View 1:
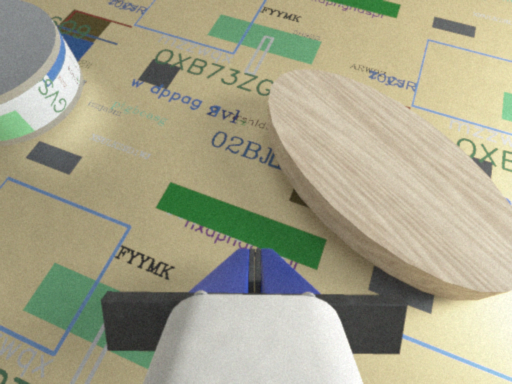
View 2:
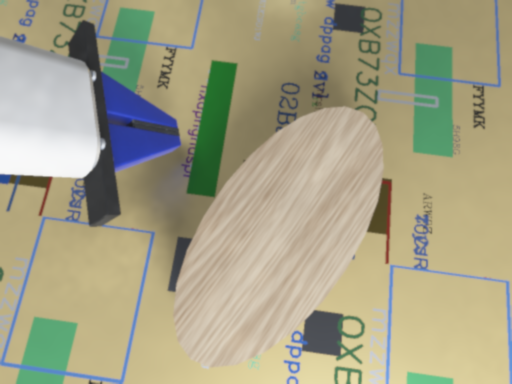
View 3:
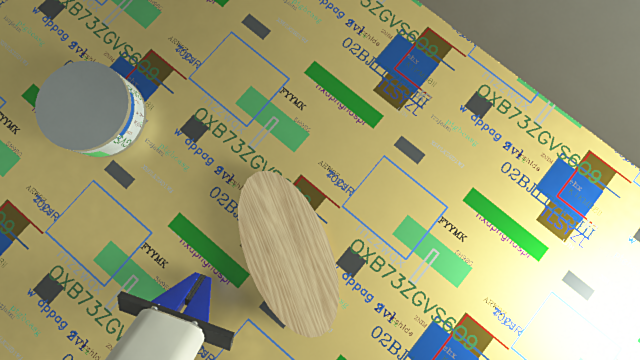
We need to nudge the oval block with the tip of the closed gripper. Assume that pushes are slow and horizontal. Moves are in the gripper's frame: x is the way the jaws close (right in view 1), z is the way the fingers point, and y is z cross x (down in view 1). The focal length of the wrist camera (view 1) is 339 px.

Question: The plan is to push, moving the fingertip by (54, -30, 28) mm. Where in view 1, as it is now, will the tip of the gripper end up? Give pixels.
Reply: (360, 181)

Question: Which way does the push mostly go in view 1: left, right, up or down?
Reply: right

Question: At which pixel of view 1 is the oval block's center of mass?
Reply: (377, 173)

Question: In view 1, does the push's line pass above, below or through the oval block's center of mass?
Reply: Through it

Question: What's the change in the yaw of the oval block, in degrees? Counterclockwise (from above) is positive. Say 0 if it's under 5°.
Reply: 0

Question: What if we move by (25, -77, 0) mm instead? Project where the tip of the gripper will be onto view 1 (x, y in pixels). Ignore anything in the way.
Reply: (318, 85)
